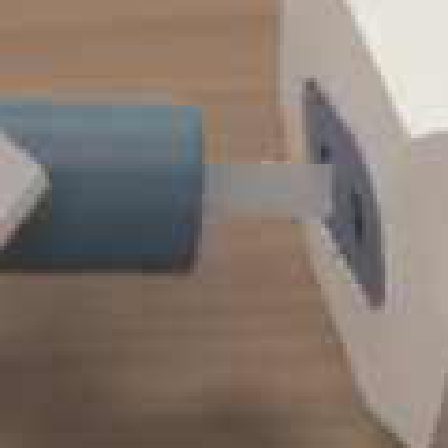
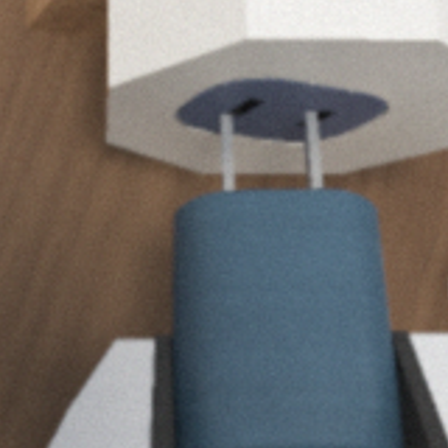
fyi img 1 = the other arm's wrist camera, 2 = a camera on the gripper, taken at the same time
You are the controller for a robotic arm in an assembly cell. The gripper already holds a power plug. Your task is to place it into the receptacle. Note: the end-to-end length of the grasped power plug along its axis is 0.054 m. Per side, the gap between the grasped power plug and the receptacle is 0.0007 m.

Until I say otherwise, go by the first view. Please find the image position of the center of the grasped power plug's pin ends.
(322, 188)
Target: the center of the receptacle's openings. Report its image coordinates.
(341, 192)
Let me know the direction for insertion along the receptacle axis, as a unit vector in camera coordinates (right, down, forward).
[0.94, -0.24, 0.26]
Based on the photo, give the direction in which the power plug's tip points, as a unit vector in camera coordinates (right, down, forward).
[0.96, 0.01, 0.28]
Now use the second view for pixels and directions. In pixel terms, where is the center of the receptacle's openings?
(280, 113)
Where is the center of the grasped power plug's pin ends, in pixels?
(267, 122)
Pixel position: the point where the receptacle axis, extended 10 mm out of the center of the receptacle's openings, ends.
(283, 175)
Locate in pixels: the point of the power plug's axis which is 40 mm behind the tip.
(282, 370)
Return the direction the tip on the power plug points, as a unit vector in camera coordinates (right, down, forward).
[0.01, -0.87, 0.50]
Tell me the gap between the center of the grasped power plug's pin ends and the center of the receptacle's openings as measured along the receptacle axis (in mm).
1.8 mm
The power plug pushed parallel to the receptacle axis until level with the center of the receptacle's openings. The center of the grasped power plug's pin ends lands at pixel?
(267, 111)
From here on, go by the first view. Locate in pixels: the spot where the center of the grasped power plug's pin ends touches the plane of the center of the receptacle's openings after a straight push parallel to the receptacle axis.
(336, 184)
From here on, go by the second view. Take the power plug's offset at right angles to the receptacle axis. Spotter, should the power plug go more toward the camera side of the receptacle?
No
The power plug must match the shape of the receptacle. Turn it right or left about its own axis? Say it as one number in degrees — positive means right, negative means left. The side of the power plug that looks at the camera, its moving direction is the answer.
28
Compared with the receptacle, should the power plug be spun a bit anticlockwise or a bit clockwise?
clockwise
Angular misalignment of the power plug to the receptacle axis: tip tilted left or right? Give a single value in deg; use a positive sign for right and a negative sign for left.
-1
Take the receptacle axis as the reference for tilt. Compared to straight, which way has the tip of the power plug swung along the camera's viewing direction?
Away from the camera
